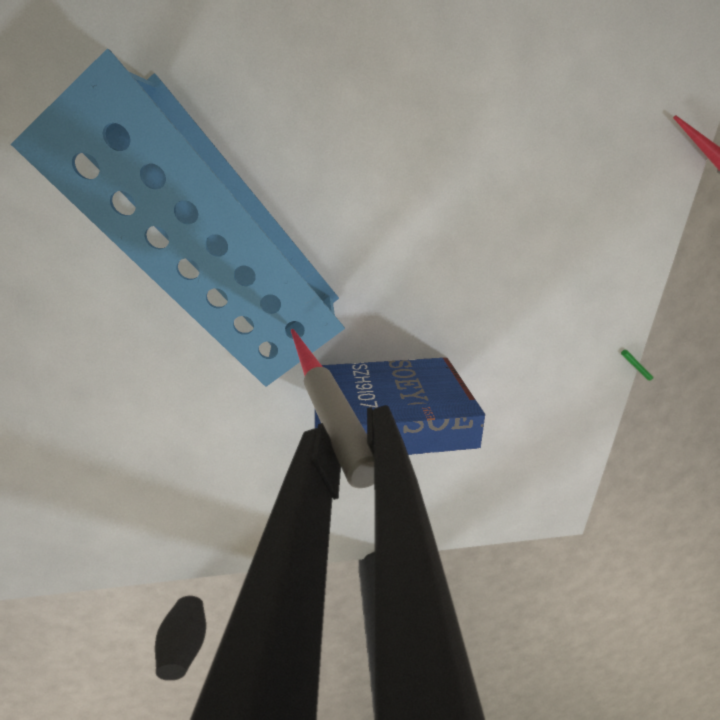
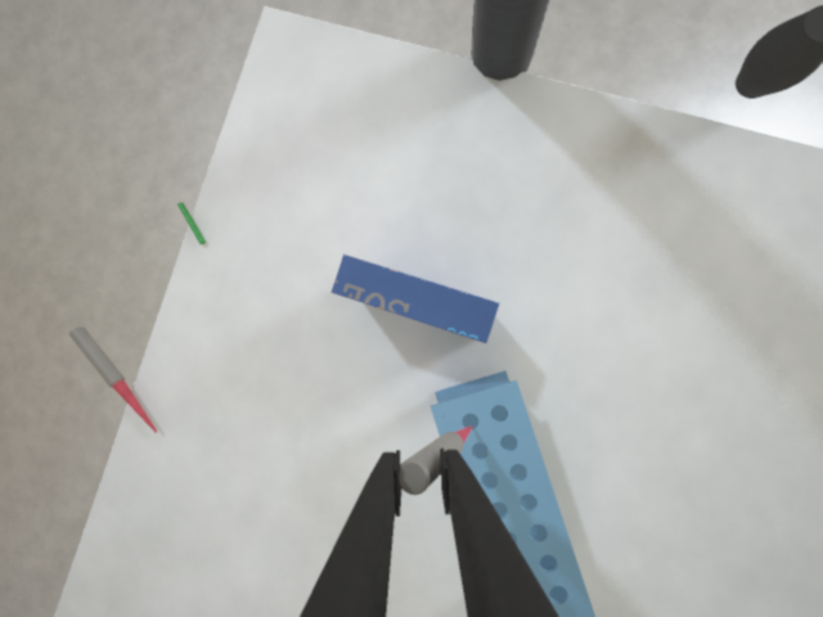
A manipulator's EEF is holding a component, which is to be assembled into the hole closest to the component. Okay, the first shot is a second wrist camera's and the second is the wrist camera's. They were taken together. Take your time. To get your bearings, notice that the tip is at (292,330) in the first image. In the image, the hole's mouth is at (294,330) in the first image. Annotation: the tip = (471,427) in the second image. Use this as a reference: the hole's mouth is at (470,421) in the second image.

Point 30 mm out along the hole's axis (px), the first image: (292,356)
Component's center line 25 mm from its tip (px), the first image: (303,352)
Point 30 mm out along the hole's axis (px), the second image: (472,436)
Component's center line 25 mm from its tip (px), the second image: (462,434)
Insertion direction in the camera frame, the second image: [0.11, 0.04, 0.99]
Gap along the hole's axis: 5 mm
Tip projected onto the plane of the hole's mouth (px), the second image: (470,425)
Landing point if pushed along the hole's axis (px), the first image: (292,326)
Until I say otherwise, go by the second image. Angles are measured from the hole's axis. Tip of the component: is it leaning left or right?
Right.
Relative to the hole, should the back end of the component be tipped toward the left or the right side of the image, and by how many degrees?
Toward the right side, 12 degrees
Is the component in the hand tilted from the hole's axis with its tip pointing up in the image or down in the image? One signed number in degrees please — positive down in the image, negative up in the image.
5
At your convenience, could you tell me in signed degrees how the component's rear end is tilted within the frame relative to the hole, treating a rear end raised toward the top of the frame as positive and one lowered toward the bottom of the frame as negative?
+5°
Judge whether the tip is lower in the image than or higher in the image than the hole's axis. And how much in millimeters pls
2 mm lower
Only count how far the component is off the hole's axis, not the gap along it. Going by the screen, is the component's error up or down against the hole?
The error is down on the screen.
